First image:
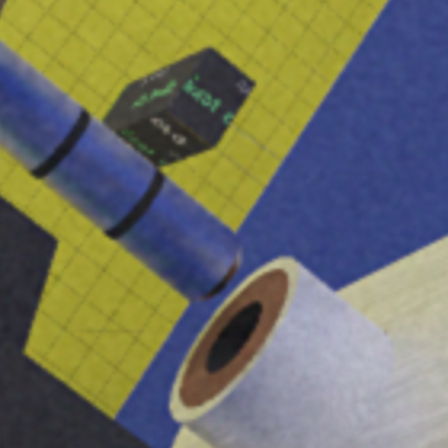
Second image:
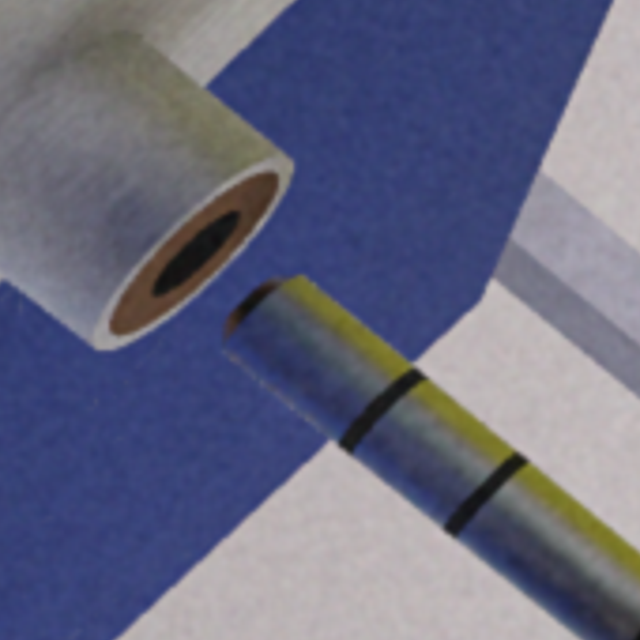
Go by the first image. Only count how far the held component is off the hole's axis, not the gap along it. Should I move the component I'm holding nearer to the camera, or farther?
I should move it nearer.
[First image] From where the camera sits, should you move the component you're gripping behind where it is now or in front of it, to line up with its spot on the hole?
In front
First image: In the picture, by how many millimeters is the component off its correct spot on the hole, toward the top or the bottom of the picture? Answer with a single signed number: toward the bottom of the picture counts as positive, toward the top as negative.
-3.1 mm
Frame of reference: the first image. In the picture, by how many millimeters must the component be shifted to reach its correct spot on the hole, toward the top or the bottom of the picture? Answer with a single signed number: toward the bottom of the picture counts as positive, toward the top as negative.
+3.1 mm
